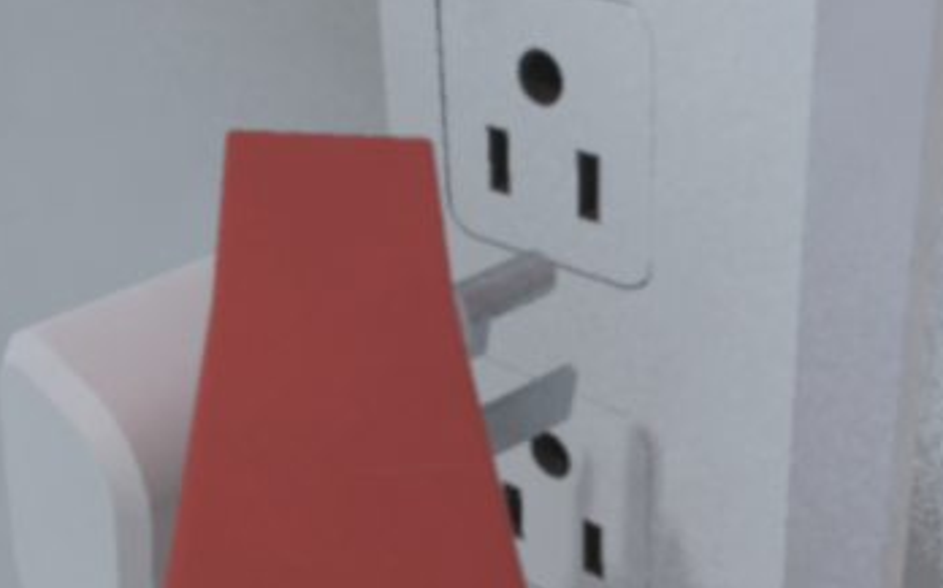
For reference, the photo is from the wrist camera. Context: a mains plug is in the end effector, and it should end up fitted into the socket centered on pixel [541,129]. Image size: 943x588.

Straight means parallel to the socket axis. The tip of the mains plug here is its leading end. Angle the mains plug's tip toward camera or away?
away

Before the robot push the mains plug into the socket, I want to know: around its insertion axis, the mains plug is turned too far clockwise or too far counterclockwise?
Too far clockwise

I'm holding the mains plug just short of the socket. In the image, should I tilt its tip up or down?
Up

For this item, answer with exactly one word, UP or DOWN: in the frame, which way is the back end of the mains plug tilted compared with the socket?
UP

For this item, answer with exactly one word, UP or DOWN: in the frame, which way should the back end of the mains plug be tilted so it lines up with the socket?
DOWN

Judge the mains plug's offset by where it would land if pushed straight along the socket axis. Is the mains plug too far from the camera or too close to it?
Too close to the camera, by 3.0 mm.

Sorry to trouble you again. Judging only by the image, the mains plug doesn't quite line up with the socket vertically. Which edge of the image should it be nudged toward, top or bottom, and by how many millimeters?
Top, 17.0 mm

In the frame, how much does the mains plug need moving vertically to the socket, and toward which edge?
17.0 mm, toward the top edge

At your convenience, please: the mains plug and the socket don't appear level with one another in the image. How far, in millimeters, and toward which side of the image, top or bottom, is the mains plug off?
Toward the bottom, 17.0 mm
